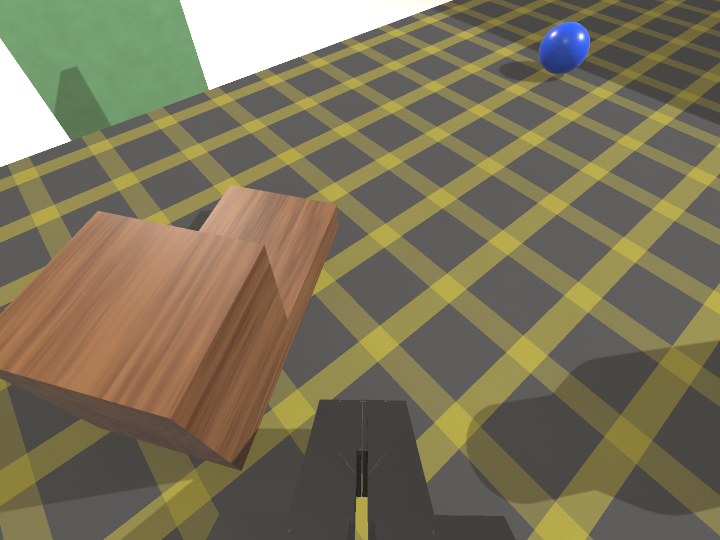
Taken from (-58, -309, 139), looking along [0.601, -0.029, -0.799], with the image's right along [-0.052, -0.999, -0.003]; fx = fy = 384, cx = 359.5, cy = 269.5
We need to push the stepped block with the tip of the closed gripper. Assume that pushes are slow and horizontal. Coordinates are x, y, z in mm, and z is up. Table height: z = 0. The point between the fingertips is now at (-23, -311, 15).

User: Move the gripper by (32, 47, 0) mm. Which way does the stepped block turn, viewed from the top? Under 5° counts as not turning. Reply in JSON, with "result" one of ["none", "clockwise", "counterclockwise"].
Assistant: {"result": "none"}

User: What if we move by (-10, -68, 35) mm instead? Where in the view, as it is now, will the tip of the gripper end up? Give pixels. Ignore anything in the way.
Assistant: (663, 403)
